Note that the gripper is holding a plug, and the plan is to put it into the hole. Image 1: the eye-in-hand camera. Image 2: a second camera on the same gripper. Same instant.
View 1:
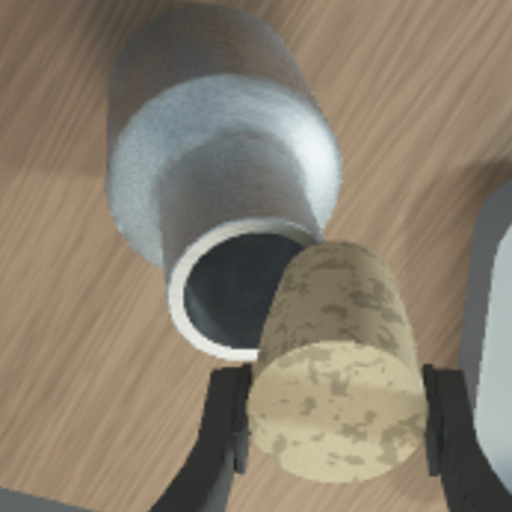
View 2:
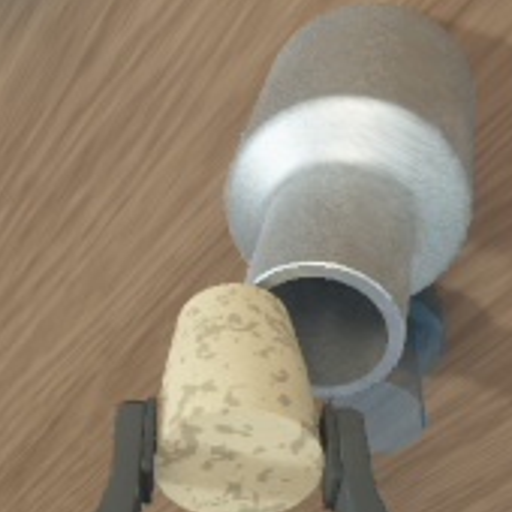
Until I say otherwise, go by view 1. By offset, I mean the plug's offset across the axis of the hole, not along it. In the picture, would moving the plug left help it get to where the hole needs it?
Yes
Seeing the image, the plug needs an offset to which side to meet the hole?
The left
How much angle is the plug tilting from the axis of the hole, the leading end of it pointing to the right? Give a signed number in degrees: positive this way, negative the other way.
12
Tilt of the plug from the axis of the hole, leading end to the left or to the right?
Right
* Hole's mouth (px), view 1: (253, 292)
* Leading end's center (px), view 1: (337, 290)
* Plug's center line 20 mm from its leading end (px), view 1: (337, 353)
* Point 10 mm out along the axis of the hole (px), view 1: (261, 323)
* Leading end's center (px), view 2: (233, 328)
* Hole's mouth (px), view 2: (317, 334)
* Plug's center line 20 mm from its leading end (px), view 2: (236, 401)
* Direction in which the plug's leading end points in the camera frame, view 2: [0.02, -0.70, 0.71]
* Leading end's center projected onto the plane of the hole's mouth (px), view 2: (236, 320)
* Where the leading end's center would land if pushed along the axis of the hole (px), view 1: (334, 282)
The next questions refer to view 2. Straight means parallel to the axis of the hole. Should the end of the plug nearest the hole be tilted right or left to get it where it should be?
right
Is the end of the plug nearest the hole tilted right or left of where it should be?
left
